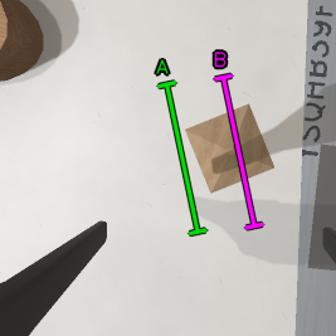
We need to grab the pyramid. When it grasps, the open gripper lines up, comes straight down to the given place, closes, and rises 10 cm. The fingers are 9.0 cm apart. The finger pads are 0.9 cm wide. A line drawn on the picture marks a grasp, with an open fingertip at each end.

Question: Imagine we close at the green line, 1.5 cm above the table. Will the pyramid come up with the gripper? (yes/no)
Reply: no
